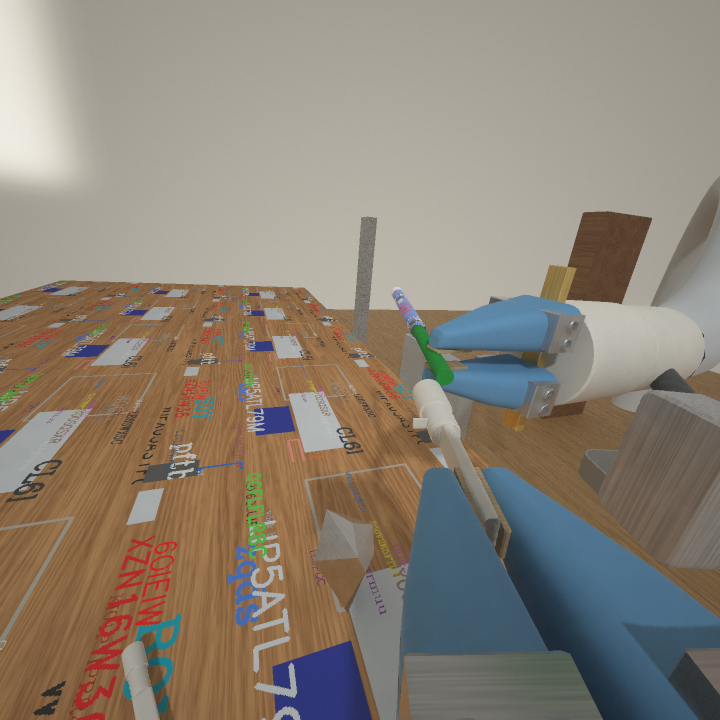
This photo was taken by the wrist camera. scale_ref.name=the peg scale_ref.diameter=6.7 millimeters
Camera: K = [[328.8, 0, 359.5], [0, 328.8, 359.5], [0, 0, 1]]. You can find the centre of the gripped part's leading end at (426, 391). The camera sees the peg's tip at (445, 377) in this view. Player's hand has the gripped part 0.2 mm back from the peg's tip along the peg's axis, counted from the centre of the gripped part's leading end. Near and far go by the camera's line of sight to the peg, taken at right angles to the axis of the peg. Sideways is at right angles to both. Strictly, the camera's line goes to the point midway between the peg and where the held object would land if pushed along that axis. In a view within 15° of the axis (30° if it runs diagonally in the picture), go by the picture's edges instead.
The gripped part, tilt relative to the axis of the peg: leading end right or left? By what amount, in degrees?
left, 0.6°

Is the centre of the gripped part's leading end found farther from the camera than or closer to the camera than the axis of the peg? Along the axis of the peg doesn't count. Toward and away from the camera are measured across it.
farther

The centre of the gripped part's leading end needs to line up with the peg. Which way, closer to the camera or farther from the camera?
closer

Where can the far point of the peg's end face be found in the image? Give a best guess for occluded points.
(448, 384)

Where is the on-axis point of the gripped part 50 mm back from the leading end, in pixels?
(470, 490)

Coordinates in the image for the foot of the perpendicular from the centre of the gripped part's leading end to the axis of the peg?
(445, 377)

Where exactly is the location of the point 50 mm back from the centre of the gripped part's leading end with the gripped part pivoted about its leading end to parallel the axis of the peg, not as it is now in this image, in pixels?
(468, 490)

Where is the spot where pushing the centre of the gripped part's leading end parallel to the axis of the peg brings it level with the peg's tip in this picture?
(426, 391)

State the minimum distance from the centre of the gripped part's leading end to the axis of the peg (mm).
9 mm
